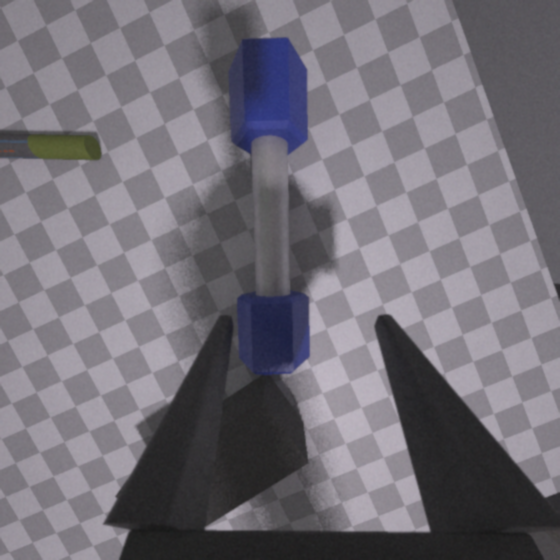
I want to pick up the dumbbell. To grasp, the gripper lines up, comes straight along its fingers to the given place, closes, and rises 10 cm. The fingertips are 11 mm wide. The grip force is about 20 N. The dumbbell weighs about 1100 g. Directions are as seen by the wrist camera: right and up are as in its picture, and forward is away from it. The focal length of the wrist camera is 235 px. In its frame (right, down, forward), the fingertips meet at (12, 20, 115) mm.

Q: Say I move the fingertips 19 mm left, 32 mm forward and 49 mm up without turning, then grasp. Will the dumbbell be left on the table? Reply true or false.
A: true
